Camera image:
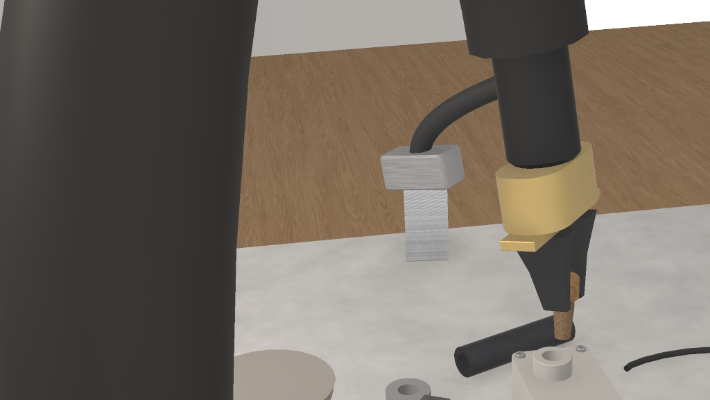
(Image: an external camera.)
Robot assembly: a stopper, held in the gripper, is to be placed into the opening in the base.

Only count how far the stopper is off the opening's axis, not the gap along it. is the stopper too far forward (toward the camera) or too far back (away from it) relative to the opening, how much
too far forward, 4 mm
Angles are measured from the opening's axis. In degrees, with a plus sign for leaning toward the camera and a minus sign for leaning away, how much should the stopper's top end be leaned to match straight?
+5.7°
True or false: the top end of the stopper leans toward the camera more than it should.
False
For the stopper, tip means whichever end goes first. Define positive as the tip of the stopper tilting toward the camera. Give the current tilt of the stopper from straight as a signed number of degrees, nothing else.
5.7
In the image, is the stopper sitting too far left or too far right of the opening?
Right
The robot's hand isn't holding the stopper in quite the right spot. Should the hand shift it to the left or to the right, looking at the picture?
It should shift it to the left.
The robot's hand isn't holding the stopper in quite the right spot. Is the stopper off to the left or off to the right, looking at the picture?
It's off to the right.
